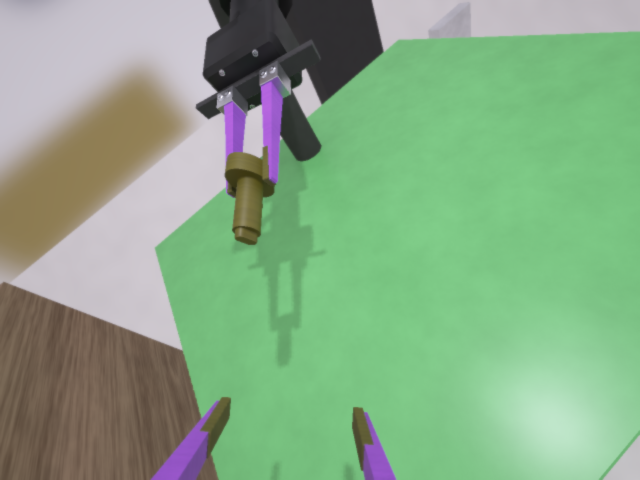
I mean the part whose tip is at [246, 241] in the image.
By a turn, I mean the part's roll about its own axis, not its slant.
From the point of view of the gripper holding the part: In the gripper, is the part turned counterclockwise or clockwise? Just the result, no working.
clockwise

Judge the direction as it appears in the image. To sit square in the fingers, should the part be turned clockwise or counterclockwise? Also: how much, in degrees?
clockwise, 14 degrees

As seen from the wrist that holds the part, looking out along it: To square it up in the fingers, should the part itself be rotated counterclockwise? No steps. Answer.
yes

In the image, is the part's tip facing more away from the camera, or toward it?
toward
